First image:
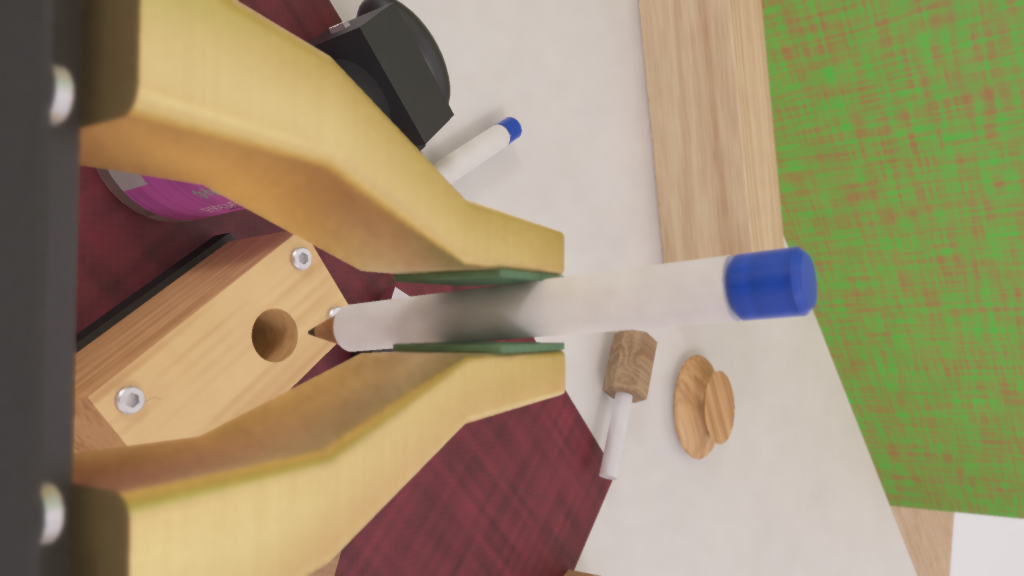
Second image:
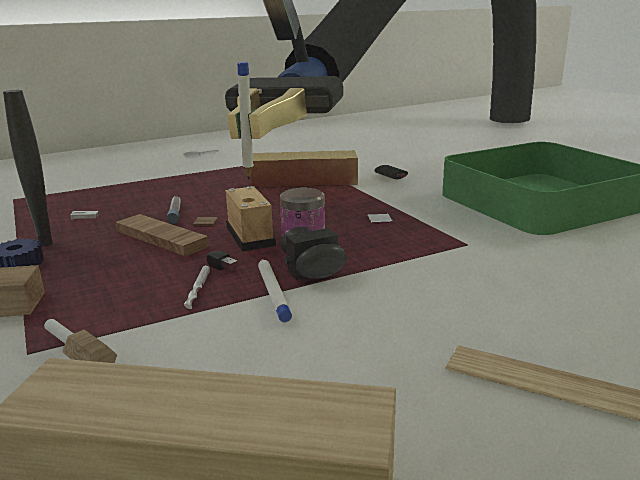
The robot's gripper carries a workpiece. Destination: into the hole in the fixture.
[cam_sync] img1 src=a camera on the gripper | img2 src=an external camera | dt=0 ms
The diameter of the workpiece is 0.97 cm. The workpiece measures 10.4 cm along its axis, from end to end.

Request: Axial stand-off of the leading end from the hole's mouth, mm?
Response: 18.8 mm
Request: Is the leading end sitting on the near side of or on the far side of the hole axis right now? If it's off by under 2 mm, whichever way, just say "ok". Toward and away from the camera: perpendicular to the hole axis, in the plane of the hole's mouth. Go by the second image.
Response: far side
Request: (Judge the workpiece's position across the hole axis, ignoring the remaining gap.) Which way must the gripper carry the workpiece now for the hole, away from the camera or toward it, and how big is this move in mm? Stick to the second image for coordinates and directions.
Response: Toward the camera, 4.0 mm.
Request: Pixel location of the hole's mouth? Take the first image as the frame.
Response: [275, 335]
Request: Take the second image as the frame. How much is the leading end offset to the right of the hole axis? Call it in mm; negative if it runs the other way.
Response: 1.9
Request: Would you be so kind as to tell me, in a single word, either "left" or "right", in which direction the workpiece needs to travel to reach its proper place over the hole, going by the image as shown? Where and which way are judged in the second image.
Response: left
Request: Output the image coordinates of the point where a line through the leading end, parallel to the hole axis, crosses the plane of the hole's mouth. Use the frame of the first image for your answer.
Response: [258, 334]
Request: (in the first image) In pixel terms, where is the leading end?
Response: [309, 332]
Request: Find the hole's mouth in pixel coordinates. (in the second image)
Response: [248, 200]
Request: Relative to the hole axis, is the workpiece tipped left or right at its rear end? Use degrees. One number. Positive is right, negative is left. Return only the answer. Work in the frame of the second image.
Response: 1
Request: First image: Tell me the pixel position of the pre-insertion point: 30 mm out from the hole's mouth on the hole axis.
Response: [360, 331]
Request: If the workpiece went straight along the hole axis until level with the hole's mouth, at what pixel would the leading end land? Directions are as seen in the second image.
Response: [250, 198]
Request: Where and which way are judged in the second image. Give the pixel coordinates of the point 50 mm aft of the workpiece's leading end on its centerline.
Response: [246, 125]
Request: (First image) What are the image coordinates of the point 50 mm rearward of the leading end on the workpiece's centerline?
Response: [493, 313]
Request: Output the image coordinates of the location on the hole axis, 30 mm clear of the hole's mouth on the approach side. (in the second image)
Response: [245, 168]
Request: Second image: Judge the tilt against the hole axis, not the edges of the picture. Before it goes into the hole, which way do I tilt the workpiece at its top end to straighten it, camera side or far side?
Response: Far side
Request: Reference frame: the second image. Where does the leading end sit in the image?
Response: [248, 179]
